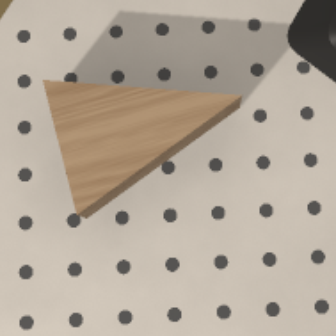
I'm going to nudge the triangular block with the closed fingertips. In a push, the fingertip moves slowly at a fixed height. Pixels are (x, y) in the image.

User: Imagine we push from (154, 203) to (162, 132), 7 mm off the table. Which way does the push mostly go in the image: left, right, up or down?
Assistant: up

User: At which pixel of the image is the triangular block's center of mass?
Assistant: (124, 134)

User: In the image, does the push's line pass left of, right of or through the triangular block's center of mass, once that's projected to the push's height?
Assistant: Right of it

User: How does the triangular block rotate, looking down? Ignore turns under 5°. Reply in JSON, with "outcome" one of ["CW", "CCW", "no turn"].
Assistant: {"outcome": "CCW"}
